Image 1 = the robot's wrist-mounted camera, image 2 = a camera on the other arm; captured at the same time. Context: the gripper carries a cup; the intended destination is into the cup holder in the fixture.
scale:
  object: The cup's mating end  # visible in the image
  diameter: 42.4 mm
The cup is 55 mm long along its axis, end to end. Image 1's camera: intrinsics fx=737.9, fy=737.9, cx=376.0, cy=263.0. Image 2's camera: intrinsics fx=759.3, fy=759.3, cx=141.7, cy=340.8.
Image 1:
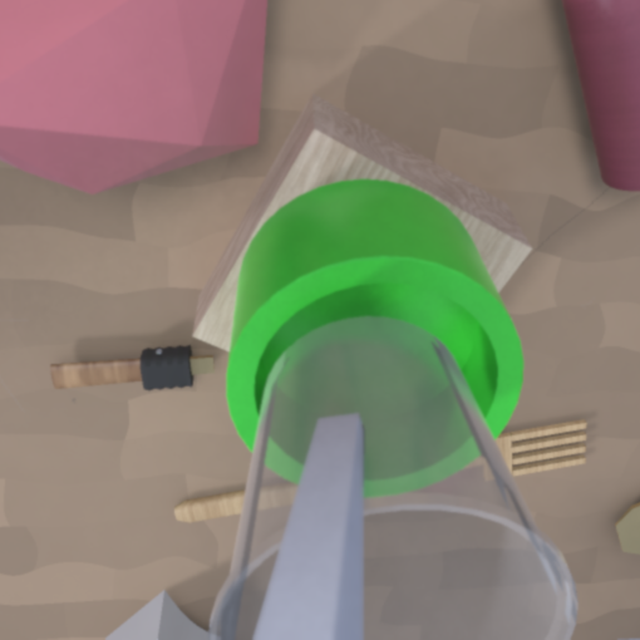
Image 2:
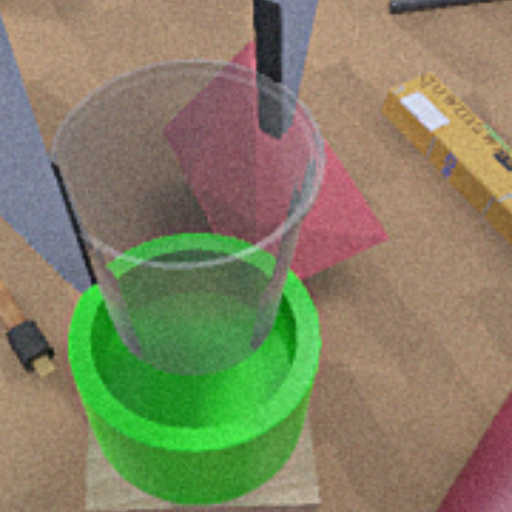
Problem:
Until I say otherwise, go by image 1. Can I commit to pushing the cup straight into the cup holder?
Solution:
Yes. It's lined up and straight, so slide it straight in.
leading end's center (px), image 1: (364, 400)
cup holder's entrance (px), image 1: (377, 389)
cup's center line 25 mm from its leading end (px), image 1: (376, 488)
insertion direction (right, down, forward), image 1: [-0.10, -0.47, 0.88]
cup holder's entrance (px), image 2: (192, 333)
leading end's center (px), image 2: (193, 302)
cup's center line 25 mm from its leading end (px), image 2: (189, 244)
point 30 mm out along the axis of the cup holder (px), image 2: (188, 267)
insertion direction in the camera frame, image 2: [0.09, 0.49, 0.87]
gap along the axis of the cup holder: 8 mm
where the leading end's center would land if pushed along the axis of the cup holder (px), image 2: (194, 317)
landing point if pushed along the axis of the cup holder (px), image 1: (361, 379)
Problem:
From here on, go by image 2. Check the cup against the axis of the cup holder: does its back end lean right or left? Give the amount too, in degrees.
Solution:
0 degrees
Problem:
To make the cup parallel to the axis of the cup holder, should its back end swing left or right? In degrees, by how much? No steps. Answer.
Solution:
0 degrees
